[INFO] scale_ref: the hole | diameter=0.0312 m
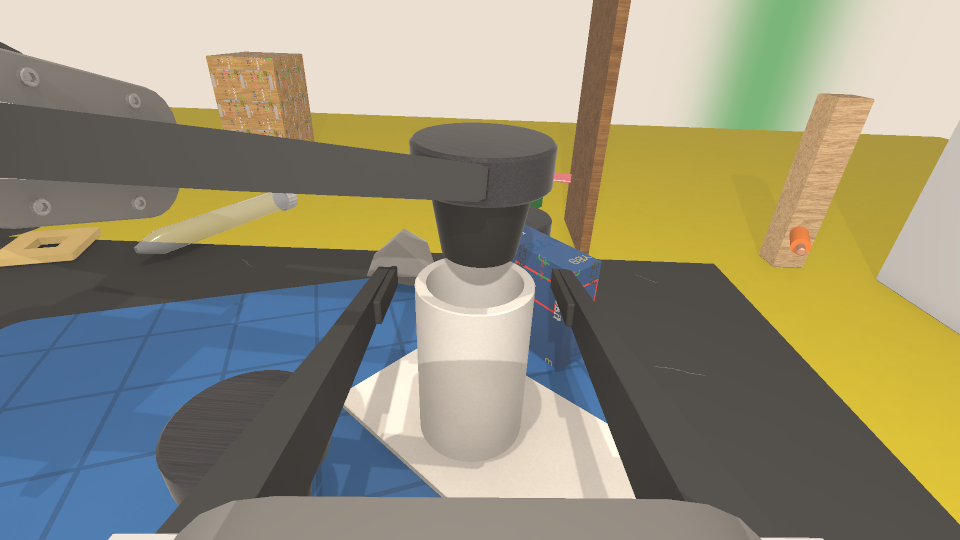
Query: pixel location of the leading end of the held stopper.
(479, 249)

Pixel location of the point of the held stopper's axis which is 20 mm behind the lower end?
(481, 191)

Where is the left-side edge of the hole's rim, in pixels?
(426, 279)

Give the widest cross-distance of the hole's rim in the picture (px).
98

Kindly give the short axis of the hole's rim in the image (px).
49

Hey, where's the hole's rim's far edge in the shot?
(476, 258)

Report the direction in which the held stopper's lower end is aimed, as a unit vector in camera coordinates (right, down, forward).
[-0.04, 0.87, 0.50]

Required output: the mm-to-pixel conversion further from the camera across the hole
1.6

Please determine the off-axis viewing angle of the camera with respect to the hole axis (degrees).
60

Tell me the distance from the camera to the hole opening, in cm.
14.3 cm

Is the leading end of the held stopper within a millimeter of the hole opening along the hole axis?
no

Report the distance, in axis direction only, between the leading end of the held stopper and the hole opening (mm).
6

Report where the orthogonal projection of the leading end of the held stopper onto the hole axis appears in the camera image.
(475, 263)

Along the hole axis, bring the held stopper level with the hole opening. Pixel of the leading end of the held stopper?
(478, 266)

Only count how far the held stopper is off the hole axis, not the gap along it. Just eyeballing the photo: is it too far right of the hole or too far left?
It's too far right.

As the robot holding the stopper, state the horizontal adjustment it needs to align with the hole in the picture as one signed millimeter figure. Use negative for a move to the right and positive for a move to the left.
+1 mm

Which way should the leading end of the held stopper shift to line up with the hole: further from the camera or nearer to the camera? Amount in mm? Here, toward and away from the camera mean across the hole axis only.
10 mm nearer

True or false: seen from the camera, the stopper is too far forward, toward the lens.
False

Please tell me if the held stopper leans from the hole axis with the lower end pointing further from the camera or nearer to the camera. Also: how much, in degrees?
1° further

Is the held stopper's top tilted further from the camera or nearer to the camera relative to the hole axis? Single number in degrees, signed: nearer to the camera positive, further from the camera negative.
1
